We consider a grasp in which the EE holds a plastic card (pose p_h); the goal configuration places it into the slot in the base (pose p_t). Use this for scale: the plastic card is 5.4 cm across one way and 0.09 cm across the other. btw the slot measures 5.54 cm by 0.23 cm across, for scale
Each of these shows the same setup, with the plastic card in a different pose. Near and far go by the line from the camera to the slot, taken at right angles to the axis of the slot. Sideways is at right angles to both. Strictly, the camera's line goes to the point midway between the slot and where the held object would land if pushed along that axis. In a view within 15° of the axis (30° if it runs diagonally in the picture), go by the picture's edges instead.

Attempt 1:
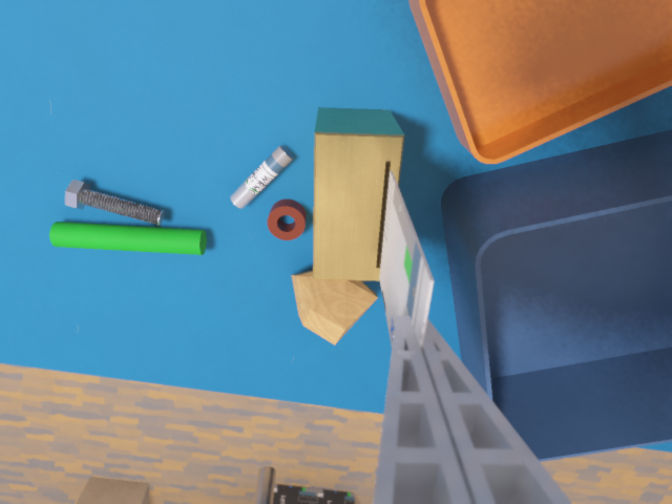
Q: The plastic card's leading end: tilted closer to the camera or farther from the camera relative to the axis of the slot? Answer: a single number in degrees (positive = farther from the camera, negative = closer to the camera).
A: 0

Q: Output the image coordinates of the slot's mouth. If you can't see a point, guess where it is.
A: [382, 218]

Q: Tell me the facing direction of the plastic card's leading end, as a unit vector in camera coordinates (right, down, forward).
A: [-0.01, -0.48, 0.87]

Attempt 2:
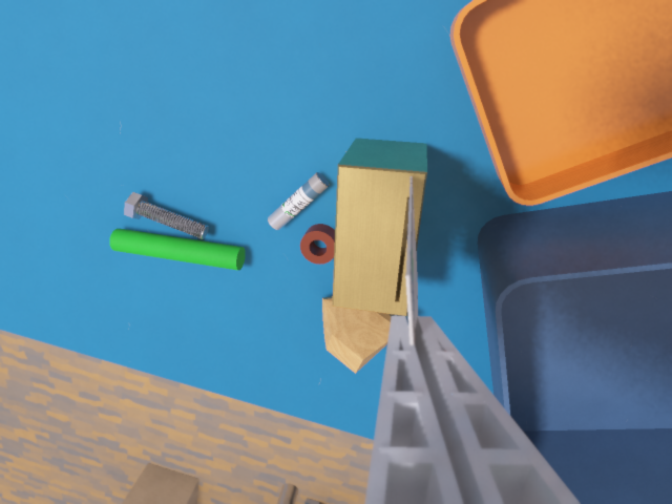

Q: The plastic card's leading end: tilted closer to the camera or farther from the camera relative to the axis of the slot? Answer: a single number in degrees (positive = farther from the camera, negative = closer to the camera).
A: 0

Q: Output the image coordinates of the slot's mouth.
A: [403, 252]

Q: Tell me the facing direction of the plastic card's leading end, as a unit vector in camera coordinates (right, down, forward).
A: [0.17, -0.45, 0.88]

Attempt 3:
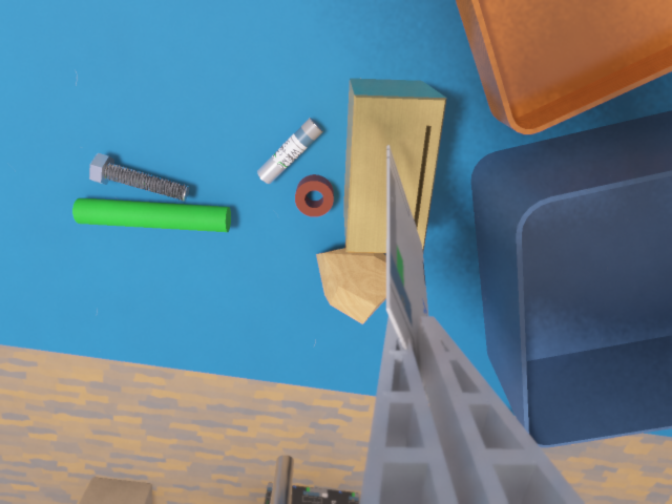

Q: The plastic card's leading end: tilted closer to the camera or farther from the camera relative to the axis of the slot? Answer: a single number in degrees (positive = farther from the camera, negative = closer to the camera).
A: -8

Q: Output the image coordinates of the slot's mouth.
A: [420, 186]

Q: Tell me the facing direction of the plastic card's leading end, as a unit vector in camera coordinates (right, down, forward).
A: [0.09, -0.65, 0.75]

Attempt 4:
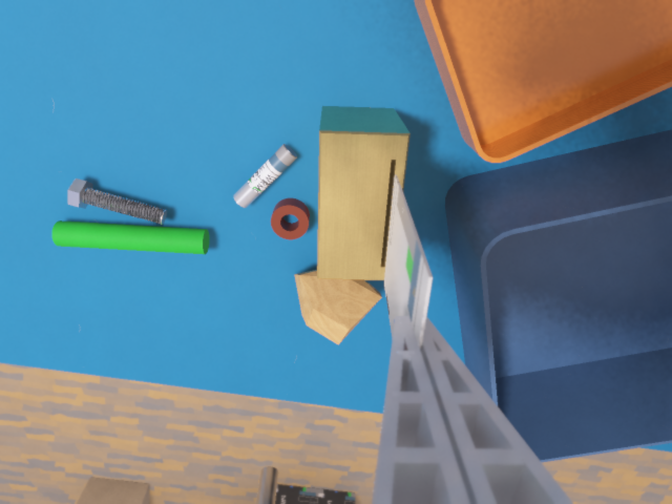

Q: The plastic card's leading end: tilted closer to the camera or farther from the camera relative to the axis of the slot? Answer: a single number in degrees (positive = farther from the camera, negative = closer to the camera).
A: 2

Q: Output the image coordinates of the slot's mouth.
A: [387, 217]

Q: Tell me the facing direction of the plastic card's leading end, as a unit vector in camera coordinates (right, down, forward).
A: [0.02, -0.46, 0.89]

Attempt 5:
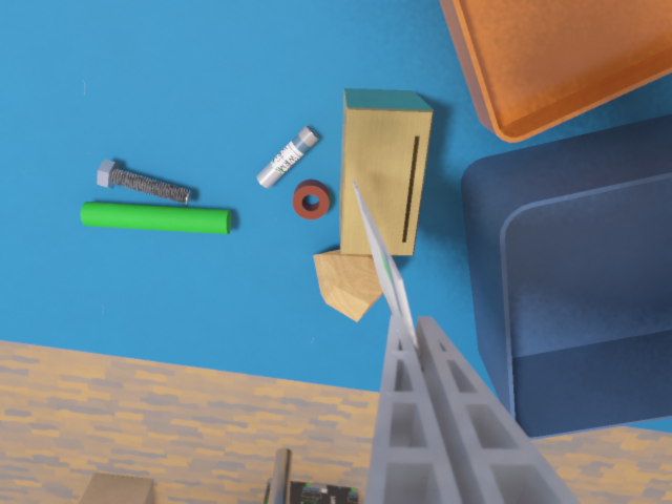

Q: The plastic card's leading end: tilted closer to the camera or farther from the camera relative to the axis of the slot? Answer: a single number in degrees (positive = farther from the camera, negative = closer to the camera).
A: 1

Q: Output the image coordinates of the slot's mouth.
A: [410, 192]

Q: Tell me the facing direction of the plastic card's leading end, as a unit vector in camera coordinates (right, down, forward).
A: [-0.10, -0.44, 0.89]

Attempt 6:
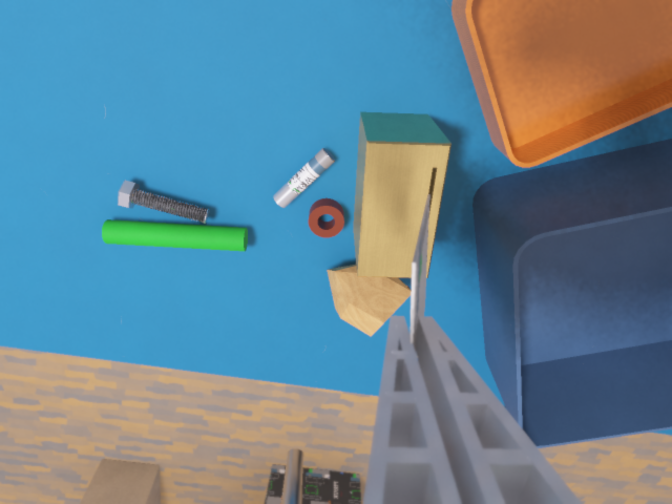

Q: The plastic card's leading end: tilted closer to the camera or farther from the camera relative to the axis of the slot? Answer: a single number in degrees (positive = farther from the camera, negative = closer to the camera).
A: 16

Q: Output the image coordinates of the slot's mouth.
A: [426, 220]

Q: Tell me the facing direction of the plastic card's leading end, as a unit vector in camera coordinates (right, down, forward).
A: [0.24, -0.33, 0.91]

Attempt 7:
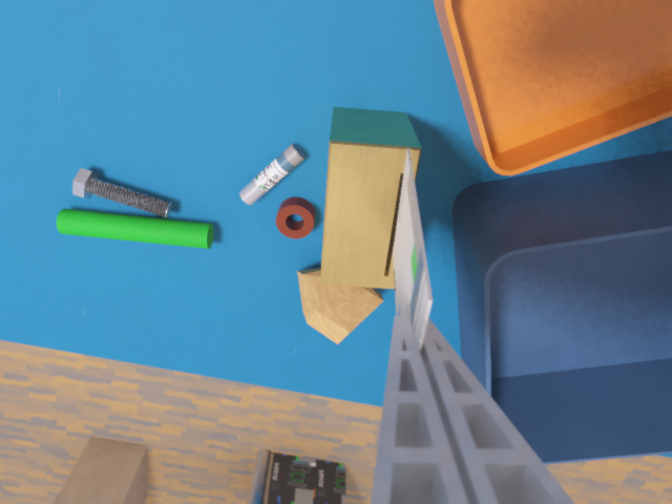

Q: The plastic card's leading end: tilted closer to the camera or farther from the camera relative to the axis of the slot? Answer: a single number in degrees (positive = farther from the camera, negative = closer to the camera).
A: -5

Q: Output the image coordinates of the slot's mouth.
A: [394, 228]

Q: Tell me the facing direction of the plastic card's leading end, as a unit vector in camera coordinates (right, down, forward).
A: [0.07, -0.62, 0.78]

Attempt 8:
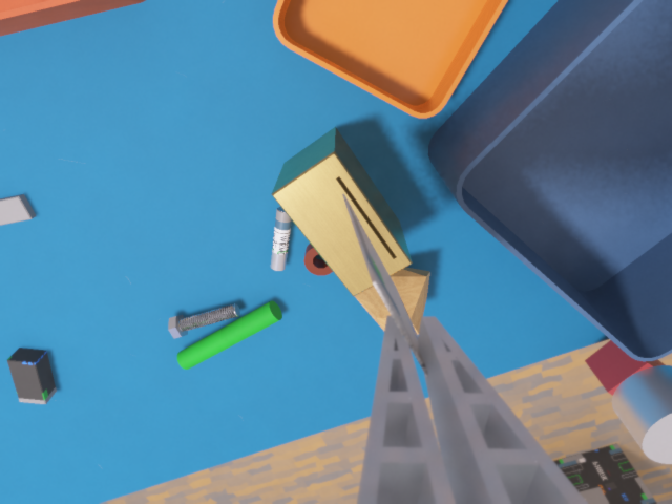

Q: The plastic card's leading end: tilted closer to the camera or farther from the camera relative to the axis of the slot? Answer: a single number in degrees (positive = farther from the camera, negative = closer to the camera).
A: 4

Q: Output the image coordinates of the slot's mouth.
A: [367, 219]

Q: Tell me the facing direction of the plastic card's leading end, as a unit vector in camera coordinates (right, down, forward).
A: [-0.08, -0.38, 0.92]
